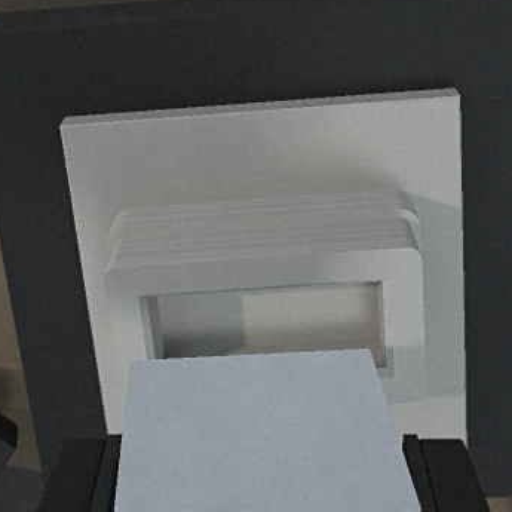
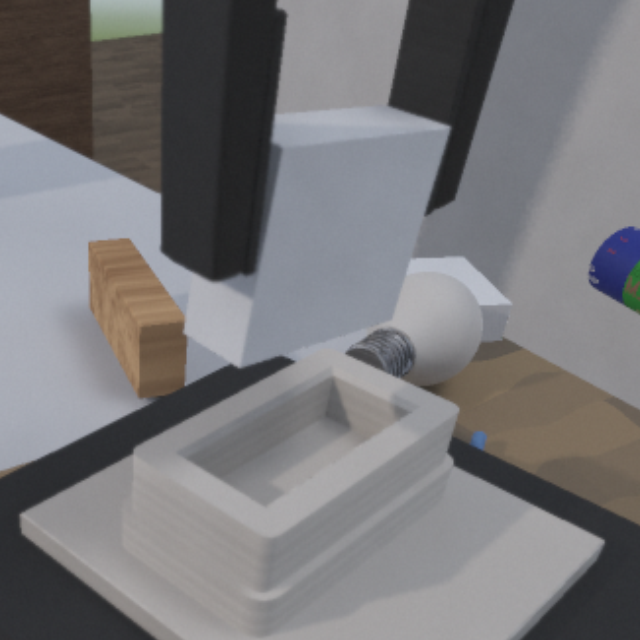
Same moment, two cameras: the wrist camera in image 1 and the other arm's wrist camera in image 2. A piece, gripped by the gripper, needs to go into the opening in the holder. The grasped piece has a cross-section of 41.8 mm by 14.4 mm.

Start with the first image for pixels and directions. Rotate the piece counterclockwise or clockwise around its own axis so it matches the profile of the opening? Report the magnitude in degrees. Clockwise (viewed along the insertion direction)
Counterclockwise, 5 deg

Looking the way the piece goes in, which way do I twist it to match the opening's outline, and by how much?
Counterclockwise, 5°

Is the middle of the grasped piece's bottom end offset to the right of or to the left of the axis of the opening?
Left

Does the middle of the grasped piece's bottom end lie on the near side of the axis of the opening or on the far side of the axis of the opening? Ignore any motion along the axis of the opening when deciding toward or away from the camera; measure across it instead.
Near side

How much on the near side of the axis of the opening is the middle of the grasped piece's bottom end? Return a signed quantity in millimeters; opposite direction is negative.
4.0

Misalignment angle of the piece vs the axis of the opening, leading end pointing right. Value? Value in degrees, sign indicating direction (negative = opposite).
-5

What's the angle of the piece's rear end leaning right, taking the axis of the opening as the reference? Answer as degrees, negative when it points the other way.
5

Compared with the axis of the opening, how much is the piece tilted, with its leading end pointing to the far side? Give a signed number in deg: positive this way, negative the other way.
-2
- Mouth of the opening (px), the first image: (268, 336)
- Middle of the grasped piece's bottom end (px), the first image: (251, 388)
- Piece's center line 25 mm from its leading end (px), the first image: (262, 501)
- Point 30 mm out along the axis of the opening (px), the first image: (267, 441)
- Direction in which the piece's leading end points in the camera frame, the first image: [-0.08, -0.30, 0.95]
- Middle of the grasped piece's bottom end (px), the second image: (292, 327)
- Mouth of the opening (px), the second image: (303, 428)
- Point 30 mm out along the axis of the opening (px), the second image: (326, 287)
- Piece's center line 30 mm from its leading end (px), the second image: (331, 158)
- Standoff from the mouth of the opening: 21.5 mm
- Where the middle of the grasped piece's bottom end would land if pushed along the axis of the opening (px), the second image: (278, 424)
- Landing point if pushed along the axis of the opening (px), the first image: (253, 319)

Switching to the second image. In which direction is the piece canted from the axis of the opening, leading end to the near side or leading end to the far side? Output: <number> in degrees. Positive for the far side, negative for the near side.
-3
